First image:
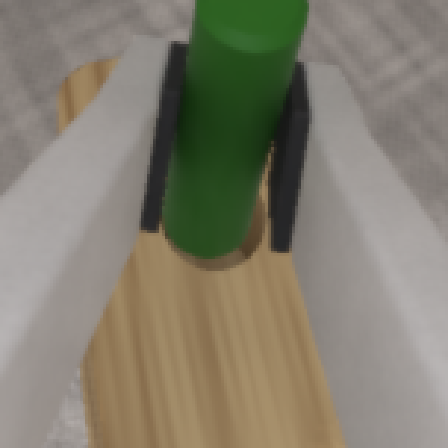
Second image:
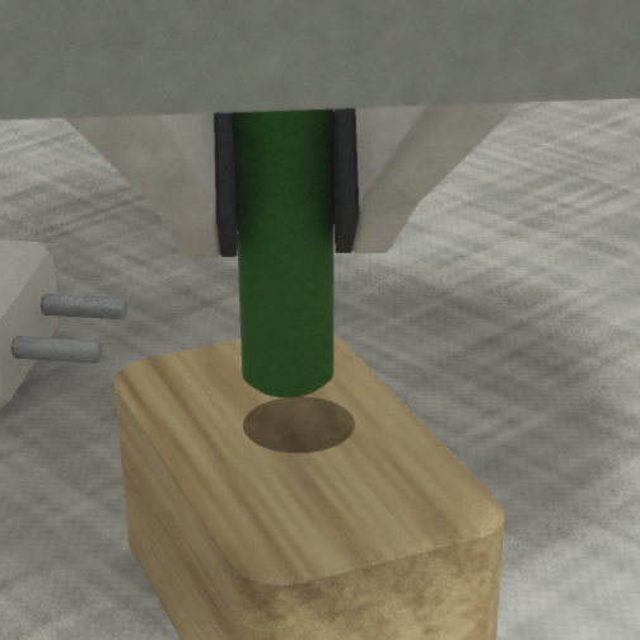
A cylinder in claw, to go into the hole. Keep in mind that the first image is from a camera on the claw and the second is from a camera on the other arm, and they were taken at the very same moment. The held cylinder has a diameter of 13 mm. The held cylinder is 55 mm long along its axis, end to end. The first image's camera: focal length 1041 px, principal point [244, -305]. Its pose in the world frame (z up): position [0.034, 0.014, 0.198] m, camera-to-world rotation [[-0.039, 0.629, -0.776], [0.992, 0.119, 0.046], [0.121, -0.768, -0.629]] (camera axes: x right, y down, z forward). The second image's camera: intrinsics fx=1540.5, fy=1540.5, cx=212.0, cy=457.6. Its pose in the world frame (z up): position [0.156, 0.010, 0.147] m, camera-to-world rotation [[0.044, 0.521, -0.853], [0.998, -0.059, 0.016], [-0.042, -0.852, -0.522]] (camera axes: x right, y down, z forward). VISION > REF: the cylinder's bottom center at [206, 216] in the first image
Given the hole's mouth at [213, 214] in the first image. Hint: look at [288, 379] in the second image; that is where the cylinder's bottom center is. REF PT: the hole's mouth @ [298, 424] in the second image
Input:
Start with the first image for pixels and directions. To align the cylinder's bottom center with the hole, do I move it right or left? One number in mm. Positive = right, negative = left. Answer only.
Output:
1
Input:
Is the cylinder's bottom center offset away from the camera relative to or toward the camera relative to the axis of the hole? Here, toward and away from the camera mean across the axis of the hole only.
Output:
toward
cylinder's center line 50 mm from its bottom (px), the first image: [248, 22]
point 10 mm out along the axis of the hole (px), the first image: [220, 184]
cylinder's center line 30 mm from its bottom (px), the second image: [284, 180]
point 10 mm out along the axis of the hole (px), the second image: [297, 364]
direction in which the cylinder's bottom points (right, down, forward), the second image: [0.04, 0.85, 0.52]
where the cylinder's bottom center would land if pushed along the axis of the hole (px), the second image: [289, 442]
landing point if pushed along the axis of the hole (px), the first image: [199, 246]
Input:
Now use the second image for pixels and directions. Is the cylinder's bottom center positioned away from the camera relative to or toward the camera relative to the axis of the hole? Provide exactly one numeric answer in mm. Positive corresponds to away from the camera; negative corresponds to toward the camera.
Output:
-5
